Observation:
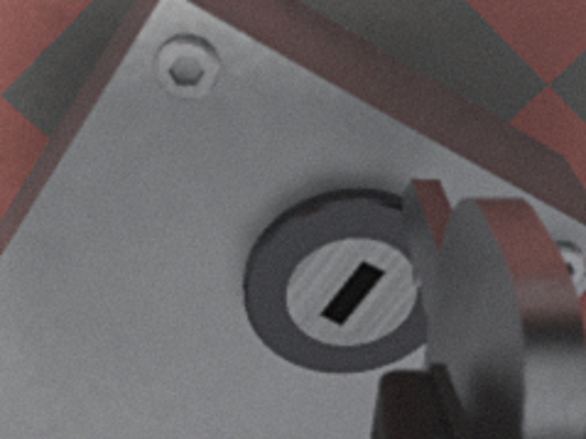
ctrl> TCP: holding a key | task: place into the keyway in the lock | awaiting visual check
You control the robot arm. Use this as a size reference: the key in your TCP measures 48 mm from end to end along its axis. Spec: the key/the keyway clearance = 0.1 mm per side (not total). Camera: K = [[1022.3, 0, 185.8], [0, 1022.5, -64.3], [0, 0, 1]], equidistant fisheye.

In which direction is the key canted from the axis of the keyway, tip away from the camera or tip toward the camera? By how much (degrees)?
away, 5 deg

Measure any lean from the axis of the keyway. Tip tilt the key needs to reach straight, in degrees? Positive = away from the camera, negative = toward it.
-5°

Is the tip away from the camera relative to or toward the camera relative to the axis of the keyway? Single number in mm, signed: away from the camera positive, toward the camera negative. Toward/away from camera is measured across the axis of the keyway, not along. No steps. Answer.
-10.2

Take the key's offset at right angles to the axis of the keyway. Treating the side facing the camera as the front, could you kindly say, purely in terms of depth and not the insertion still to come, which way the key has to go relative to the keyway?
Toward the back

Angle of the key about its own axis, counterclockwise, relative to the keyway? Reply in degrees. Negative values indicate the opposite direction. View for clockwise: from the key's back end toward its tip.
29

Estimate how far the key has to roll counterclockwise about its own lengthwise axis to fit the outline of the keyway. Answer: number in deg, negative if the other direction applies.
-29

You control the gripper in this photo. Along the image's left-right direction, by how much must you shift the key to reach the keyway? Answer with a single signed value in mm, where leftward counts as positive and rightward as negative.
+8.6 mm

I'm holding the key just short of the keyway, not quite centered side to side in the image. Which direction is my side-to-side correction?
Leftward.

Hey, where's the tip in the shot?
(416, 202)

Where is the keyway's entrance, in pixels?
(352, 293)

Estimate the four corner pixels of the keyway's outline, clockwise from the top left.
(362, 259), (386, 271), (341, 326), (318, 315)

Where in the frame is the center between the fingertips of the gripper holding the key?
(469, 398)

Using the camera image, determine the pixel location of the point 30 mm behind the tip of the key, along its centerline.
(476, 373)

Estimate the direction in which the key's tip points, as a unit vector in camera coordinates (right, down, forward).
[0.06, -0.18, 0.98]

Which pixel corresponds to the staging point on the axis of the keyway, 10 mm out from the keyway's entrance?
(362, 351)

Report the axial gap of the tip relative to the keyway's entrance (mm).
2.1 mm

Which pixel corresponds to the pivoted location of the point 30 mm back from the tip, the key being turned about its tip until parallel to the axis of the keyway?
(479, 398)

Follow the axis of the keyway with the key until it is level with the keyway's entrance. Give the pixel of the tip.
(412, 192)
